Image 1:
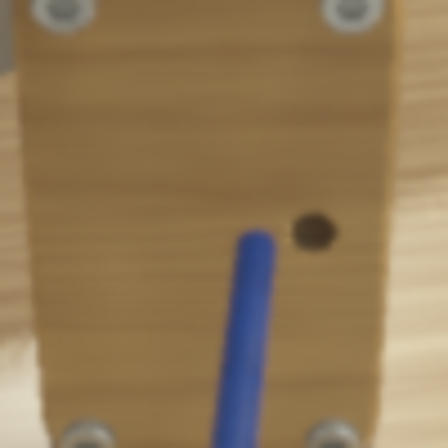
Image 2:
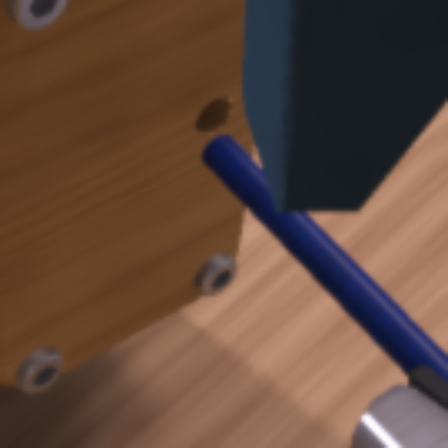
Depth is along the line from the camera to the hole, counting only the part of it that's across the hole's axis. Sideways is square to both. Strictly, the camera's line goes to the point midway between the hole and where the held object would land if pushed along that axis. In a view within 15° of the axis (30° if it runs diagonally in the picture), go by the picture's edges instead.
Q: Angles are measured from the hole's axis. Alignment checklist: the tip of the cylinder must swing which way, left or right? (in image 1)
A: left
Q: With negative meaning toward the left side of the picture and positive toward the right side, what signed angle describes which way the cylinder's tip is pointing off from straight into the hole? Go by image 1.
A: +5°
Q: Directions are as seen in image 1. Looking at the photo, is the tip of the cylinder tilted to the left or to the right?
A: To the right.
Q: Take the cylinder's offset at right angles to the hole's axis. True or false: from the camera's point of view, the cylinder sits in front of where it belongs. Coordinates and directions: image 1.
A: True
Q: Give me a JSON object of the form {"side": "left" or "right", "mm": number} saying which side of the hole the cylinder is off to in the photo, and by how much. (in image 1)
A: {"side": "left", "mm": 6}
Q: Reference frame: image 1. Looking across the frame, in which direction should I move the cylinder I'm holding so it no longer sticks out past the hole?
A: To the right.
